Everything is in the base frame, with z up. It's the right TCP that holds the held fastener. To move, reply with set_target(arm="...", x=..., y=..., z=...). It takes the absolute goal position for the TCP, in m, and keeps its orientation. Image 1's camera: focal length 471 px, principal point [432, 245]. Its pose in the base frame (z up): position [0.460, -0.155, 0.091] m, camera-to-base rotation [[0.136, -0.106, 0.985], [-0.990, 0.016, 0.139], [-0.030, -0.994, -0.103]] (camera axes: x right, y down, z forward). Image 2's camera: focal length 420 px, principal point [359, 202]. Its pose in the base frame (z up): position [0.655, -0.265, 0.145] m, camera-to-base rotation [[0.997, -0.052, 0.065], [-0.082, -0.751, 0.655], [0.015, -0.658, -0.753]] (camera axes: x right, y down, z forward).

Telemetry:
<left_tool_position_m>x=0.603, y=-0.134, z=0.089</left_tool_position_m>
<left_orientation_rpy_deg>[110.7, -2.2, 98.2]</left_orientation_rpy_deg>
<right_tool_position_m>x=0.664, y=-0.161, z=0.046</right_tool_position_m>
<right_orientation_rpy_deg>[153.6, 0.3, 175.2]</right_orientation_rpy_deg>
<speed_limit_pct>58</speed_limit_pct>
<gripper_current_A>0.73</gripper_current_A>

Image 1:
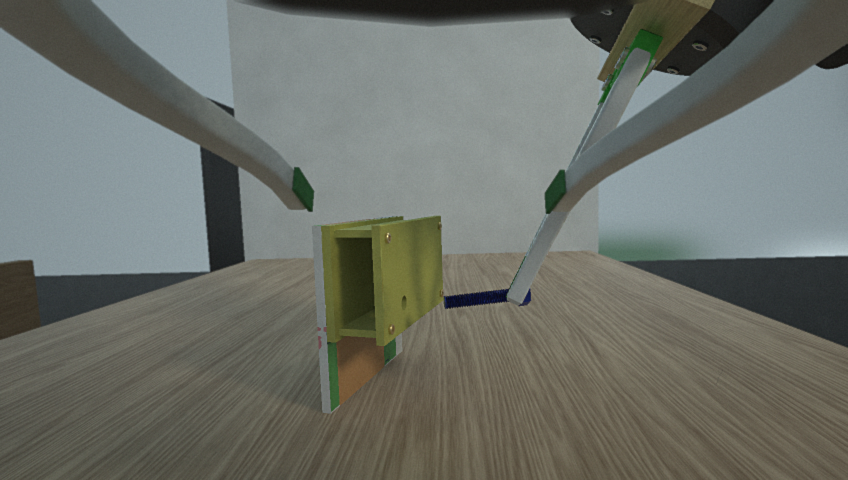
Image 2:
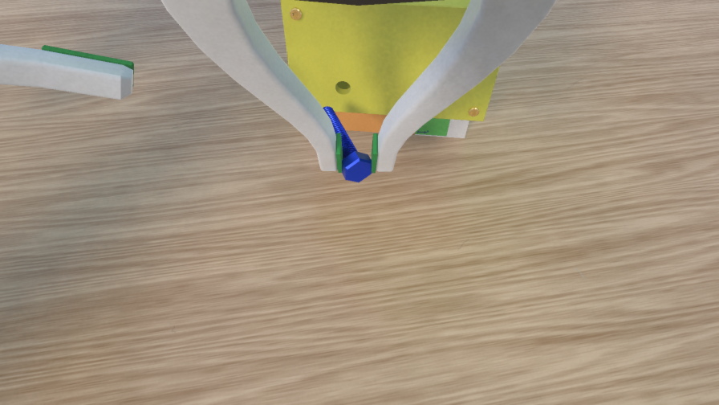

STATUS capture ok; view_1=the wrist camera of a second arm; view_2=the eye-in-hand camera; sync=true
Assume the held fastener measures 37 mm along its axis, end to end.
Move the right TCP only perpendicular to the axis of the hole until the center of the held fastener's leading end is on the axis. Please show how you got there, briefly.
Now at x=0.664, y=-0.161, z=0.046
Move by x=0.004, y=-0.001, z=-0.002
x: 0.664 + 0.004 = 0.668
y: -0.161 - 0.001 = -0.162
z: 0.046 - 0.002 = 0.044
So: set_target(arm="right", x=0.668, y=-0.162, z=0.044)
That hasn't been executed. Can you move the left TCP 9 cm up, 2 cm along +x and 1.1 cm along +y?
set_target(arm="left", x=0.623, y=-0.123, z=0.179)
